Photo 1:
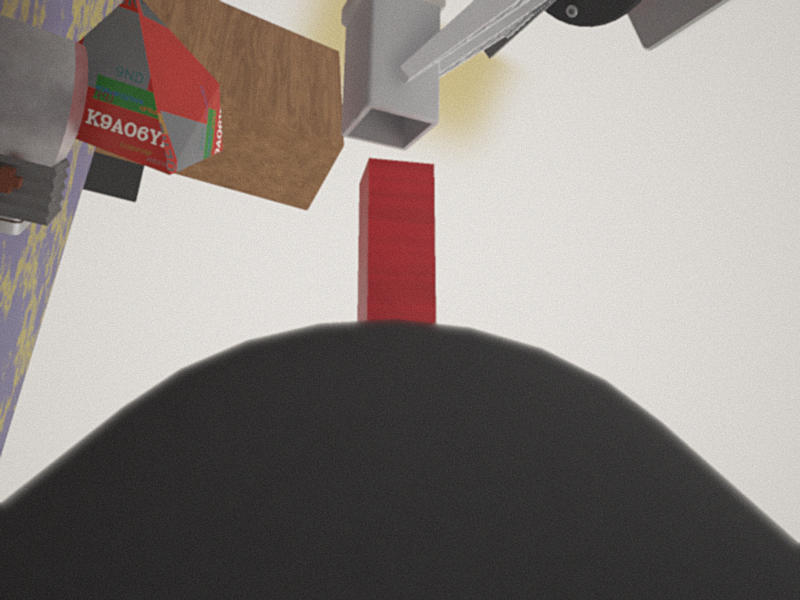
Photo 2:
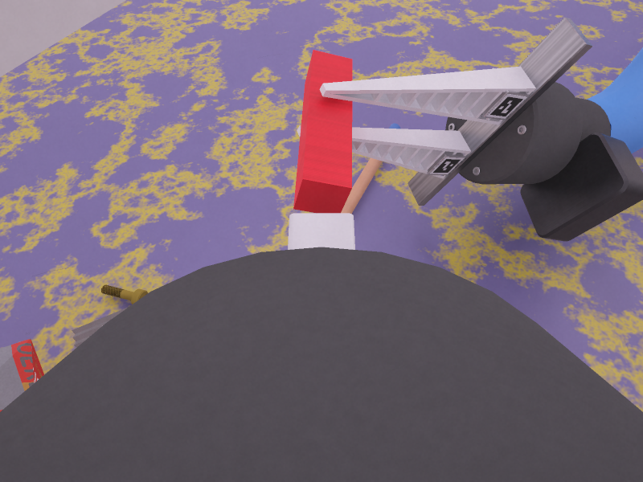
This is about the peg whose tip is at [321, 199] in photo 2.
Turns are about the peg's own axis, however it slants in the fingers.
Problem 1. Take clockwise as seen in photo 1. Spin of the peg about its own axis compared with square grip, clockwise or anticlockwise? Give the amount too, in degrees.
12° clockwise

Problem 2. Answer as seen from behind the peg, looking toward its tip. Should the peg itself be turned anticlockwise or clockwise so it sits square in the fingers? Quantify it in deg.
12° anticlockwise
